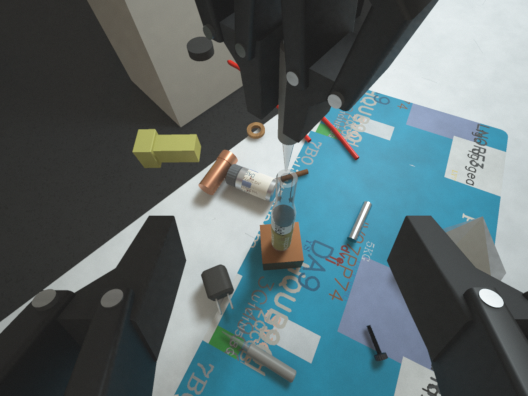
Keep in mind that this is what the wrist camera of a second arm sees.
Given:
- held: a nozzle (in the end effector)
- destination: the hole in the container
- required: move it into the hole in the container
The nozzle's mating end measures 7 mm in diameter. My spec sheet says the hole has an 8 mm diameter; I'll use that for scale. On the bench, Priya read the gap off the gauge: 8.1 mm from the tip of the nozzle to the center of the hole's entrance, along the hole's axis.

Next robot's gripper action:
Move the nozzle 1 mm right. Then slide it straight in.
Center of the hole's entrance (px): [286, 178]
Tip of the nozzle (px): [286, 170]
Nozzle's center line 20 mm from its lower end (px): [287, 150]
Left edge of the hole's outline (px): [280, 177]
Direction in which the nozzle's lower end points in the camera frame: [0.03, 0.45, 0.89]
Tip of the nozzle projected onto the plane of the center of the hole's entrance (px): [285, 177]
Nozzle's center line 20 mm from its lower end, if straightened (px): [287, 150]
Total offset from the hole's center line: 1 mm
